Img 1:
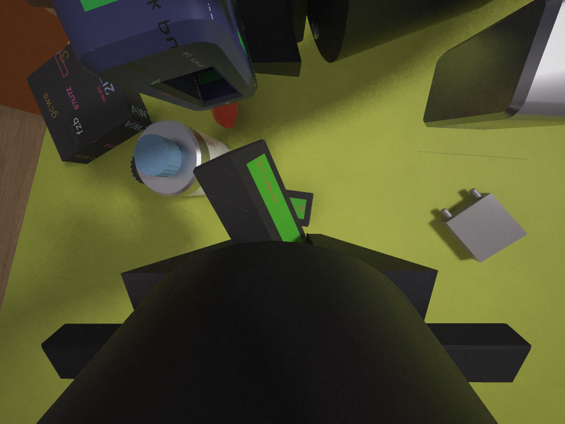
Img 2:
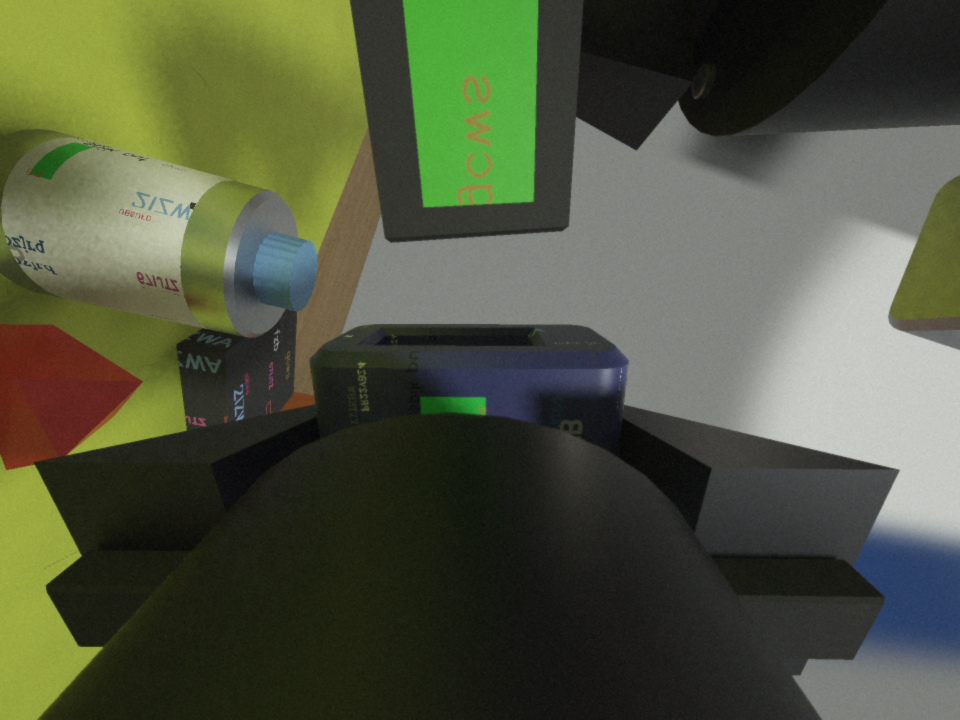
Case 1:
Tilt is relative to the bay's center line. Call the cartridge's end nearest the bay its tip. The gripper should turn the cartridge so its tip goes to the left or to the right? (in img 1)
So the tip goes to the right.
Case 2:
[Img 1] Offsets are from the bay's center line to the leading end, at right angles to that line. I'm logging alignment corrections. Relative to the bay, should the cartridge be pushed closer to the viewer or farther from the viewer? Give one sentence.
It should be pushed farther from the viewer.
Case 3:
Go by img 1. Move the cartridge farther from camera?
Yes
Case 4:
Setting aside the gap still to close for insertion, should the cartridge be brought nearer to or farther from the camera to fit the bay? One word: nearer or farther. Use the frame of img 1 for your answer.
farther
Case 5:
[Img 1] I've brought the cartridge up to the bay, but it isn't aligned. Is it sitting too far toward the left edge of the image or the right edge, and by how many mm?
The right edge, 2.6 mm
